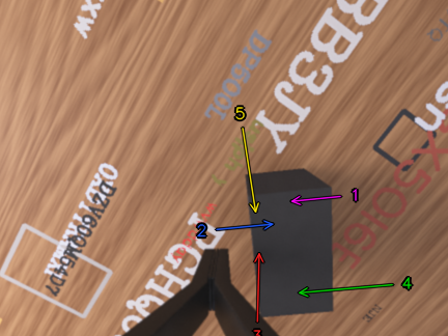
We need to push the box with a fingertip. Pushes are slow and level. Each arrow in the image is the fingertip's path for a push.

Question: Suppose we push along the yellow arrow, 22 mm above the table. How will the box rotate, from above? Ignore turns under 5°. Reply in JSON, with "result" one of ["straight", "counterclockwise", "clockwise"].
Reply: {"result": "counterclockwise"}
